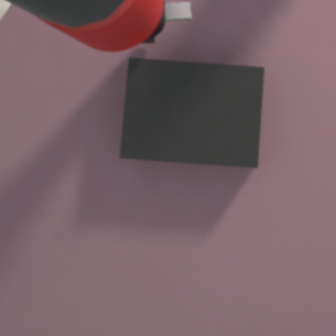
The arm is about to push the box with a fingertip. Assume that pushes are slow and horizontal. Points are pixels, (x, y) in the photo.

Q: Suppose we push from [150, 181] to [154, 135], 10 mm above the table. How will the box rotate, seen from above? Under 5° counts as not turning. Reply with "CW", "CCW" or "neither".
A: CW
